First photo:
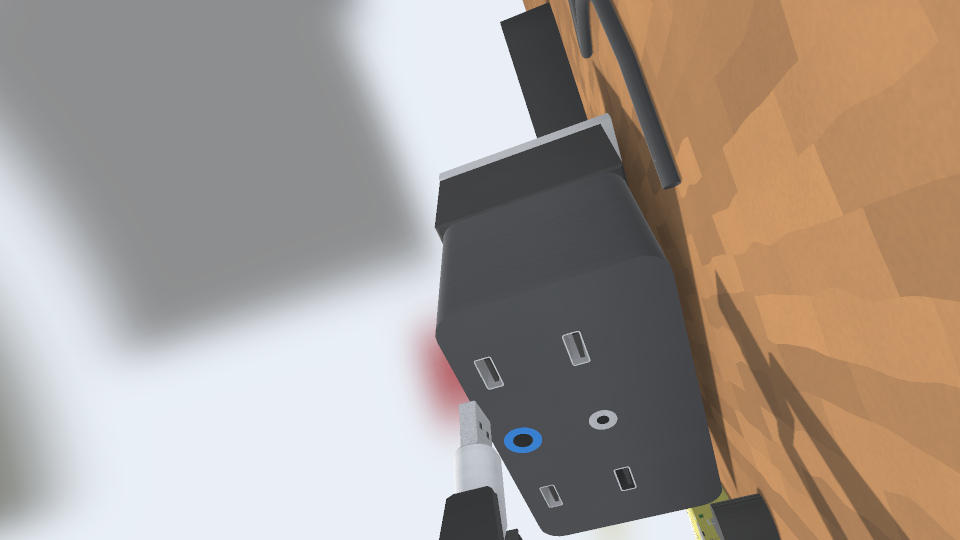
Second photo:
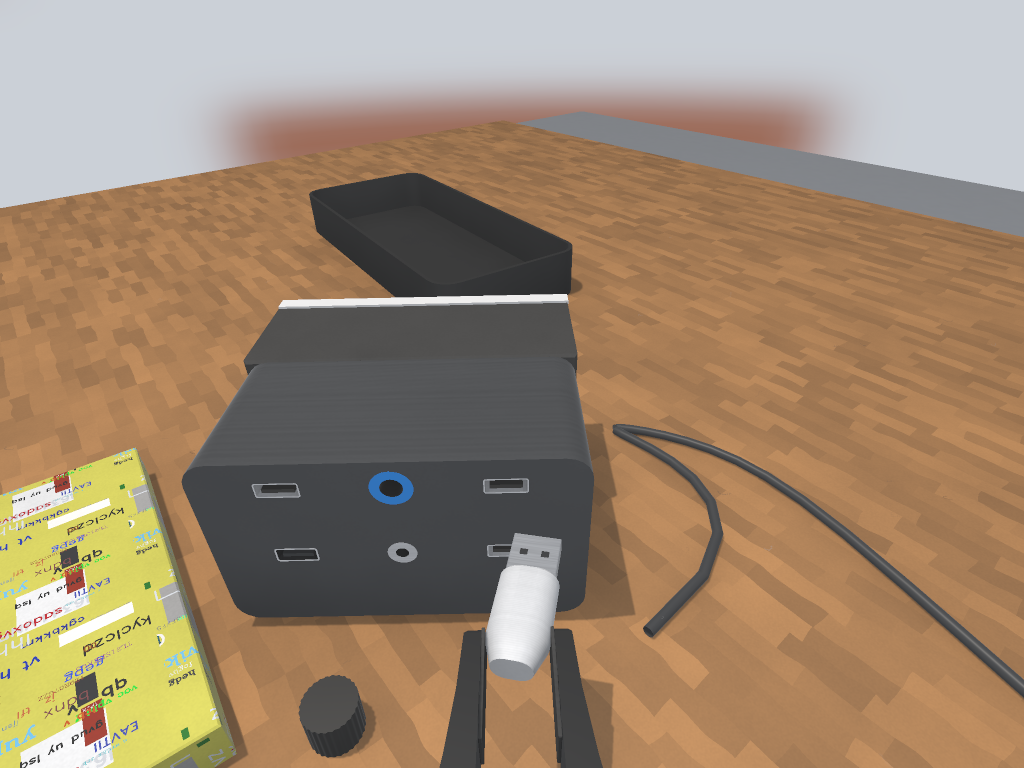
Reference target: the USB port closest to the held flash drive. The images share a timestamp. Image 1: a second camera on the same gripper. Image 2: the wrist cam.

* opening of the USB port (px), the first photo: (489, 373)
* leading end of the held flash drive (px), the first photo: (474, 412)
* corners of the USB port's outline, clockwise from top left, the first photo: (474, 361), (489, 357), (503, 384), (488, 388)
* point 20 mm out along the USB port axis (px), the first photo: (490, 424)
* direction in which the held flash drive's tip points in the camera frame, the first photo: [-0.06, -0.71, 0.71]
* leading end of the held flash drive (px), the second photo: (538, 541)
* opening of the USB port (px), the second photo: (506, 486)
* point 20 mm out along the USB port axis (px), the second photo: (506, 540)
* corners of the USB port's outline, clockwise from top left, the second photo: (484, 480), (527, 479), (527, 491), (485, 492)
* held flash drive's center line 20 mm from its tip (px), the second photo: (524, 608)
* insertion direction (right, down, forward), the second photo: [-0.01, -0.56, 0.83]
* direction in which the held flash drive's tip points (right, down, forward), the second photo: [0.19, -0.53, 0.82]
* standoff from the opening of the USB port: 22.0 mm
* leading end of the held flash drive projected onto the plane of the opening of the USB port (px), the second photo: (534, 481)
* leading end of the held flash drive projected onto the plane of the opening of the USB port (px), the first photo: (474, 356)

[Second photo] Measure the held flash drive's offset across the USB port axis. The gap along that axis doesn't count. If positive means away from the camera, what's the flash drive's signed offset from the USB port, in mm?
-1.5 mm

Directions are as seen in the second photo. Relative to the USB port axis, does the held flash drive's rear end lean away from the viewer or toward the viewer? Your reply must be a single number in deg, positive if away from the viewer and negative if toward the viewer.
-1

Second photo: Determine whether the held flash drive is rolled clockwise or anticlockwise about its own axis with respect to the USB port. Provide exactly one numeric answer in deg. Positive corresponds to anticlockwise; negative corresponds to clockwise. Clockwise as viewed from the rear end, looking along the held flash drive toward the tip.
0

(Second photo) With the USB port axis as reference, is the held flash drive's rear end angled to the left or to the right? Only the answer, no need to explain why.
left

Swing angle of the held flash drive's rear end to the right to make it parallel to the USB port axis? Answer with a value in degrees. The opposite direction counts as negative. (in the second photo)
+12

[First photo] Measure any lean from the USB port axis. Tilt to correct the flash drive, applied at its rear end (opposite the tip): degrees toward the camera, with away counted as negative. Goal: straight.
11°

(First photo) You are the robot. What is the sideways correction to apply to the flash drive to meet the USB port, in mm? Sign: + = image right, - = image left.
+4.3 mm

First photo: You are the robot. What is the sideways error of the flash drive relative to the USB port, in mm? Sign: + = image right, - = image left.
-4.3 mm
